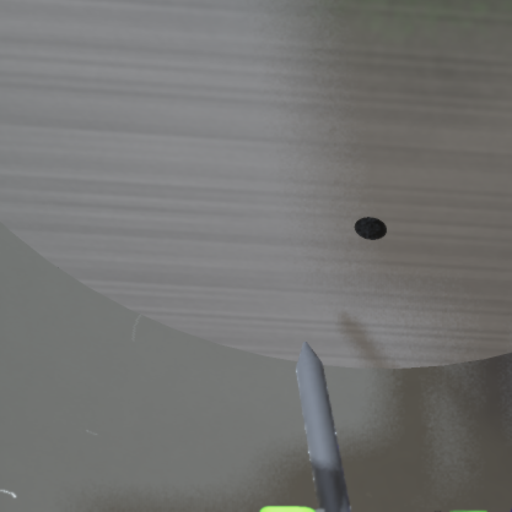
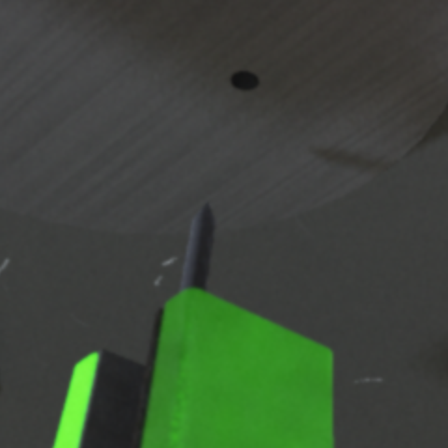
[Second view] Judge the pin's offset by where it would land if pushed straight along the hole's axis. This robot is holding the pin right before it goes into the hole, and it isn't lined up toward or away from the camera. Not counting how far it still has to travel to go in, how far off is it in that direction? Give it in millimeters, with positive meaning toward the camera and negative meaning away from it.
-3.7 mm

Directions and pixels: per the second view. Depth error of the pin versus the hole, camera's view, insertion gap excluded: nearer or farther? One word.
farther

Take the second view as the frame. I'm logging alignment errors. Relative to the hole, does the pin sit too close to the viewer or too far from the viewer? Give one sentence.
It sits too far from the viewer.

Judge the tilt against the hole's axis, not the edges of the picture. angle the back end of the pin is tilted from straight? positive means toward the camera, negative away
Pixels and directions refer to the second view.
+20°

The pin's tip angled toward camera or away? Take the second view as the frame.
away

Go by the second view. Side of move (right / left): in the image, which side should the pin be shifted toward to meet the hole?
Right

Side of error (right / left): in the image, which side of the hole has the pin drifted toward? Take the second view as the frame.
Left

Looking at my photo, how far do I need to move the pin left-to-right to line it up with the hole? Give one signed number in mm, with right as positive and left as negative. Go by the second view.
+2.4 mm
